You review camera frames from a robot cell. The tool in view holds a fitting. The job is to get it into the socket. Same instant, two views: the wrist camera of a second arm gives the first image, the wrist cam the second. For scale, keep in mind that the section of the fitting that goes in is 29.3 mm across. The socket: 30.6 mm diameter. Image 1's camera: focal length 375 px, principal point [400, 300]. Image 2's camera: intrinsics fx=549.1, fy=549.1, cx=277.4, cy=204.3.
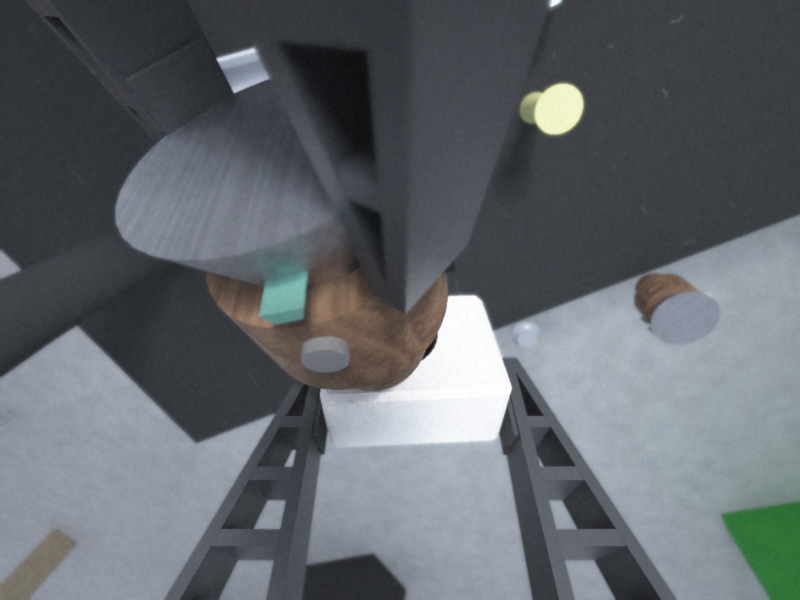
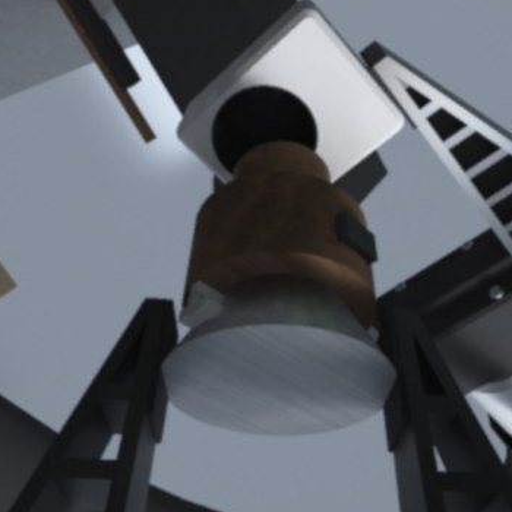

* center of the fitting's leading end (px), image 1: [378, 346]
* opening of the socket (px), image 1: [389, 332]
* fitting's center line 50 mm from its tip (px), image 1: [312, 221]
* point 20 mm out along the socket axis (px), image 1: [387, 284]
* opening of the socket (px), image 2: [264, 137]
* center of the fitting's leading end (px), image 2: [281, 177]
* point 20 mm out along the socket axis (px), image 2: [262, 163]
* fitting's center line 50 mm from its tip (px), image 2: [279, 319]
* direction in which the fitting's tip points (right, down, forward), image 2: [0.02, -0.72, 0.70]
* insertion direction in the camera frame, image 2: [0.01, -0.46, 0.89]
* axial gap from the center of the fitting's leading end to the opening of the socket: 0.52 cm
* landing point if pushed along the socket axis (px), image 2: [281, 170]
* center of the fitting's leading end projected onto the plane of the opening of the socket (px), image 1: [379, 358]
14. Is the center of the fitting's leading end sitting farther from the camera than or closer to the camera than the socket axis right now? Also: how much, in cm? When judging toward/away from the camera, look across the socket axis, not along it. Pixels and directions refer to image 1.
closer, 1.14 cm
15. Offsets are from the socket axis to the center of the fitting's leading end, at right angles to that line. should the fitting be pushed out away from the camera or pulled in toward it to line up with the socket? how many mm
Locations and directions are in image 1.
pushed out away from the camera, 11.4 mm
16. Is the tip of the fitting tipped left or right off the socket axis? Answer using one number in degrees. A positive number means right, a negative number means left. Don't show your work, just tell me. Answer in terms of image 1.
13
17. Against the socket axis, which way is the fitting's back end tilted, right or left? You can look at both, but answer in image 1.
left
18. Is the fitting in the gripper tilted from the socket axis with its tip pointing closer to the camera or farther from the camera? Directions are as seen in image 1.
farther
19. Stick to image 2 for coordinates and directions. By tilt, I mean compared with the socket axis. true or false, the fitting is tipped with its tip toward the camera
true
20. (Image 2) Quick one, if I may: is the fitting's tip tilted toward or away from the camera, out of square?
Toward
